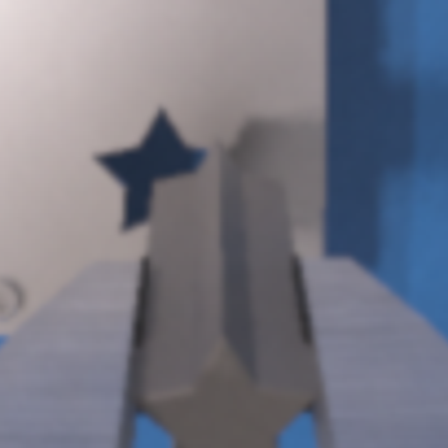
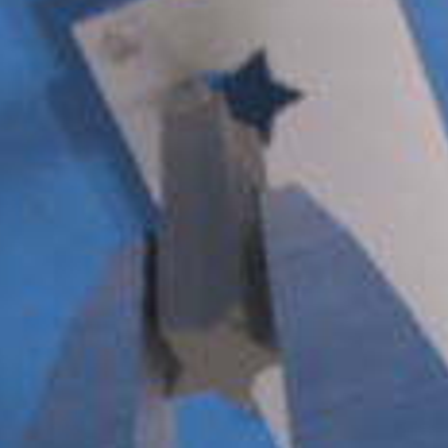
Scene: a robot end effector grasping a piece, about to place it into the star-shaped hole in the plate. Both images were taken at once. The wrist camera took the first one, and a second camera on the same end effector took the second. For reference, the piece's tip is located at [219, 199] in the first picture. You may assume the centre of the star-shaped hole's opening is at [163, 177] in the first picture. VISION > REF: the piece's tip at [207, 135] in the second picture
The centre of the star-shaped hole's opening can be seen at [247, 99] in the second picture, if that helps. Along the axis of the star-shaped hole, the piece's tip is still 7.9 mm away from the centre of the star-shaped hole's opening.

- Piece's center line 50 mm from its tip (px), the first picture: [223, 383]
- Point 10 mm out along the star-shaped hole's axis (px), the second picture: [251, 126]
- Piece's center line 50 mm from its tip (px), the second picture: [219, 321]
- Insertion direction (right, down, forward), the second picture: [-0.03, -0.44, 0.90]
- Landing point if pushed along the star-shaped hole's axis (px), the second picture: [205, 113]
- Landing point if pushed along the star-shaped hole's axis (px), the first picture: [218, 179]
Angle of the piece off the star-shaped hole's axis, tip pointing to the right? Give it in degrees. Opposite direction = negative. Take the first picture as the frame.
0.0
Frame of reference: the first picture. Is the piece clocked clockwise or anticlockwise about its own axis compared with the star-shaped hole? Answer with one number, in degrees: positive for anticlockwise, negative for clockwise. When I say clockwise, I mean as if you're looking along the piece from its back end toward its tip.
0.0
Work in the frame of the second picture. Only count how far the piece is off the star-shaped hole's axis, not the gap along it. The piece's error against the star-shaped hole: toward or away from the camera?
Away
